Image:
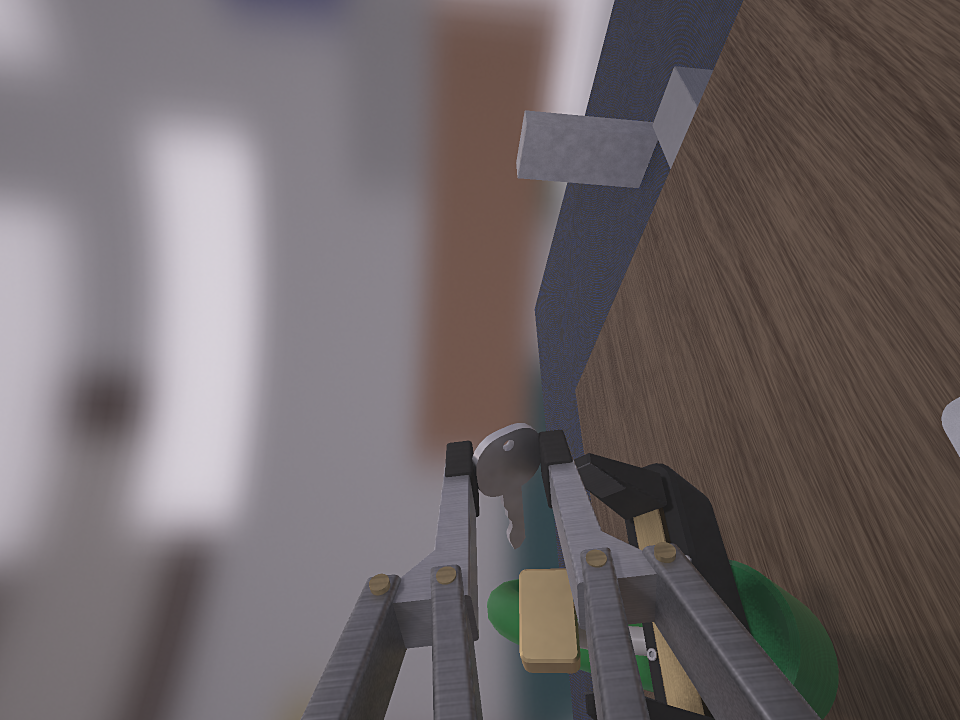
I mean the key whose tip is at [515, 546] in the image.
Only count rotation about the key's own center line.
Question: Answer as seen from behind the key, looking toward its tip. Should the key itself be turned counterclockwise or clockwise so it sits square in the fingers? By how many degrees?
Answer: clockwise, 27°
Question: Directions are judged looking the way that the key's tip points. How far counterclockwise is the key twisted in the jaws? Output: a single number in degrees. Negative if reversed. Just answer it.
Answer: +27
